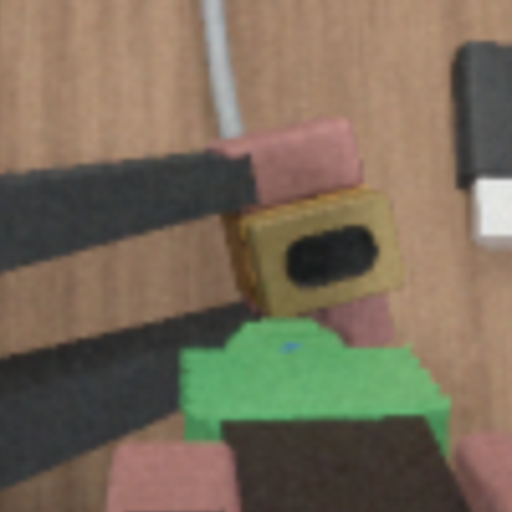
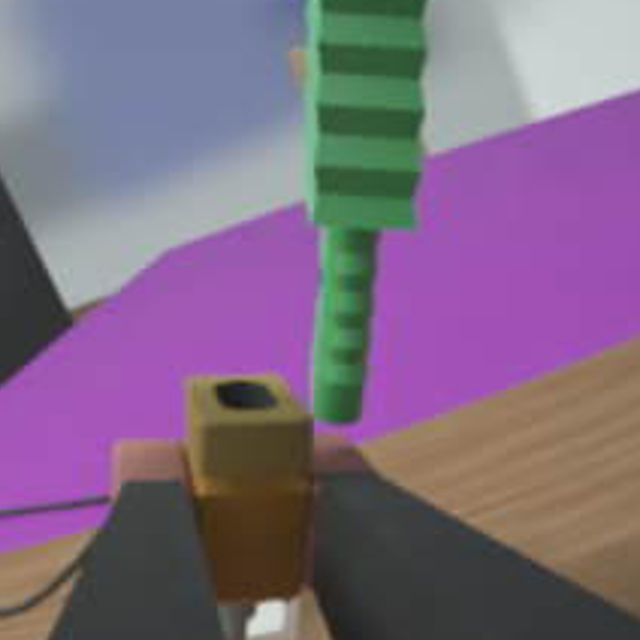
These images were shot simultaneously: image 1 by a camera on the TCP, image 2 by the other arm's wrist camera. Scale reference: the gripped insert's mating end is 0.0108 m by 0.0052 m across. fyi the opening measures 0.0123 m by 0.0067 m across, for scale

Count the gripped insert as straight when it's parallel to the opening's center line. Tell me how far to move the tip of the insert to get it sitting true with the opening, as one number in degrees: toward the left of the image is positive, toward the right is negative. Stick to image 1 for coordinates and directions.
9°
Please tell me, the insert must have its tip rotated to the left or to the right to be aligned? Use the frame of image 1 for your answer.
To the left.
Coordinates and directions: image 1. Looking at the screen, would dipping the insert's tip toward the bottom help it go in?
Yes
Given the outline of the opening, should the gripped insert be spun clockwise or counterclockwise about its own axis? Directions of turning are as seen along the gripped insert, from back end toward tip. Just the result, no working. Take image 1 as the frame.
Counterclockwise
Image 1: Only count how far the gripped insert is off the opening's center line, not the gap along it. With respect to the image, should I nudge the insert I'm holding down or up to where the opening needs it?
up
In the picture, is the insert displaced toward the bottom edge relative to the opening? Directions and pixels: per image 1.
Yes
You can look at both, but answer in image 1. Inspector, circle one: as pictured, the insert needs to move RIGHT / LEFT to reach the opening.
Right
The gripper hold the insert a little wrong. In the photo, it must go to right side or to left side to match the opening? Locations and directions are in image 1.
Right side
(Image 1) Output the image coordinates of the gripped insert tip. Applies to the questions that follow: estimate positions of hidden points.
(280, 340)
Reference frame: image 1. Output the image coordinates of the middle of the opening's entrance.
(331, 256)
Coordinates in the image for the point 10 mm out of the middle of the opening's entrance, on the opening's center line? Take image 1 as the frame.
(354, 269)
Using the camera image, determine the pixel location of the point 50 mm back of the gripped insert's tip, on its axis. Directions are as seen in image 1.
(332, 485)
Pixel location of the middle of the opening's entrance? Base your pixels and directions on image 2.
(244, 394)
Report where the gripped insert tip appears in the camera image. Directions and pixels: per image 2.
(335, 403)
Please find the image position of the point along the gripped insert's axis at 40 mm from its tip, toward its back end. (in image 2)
(357, 6)
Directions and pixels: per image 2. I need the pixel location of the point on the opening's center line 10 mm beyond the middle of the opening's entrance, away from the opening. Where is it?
(245, 309)
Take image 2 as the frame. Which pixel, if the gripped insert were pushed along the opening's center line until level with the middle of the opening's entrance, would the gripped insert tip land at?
(334, 416)
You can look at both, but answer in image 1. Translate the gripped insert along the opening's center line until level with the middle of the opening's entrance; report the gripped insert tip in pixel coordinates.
(277, 338)
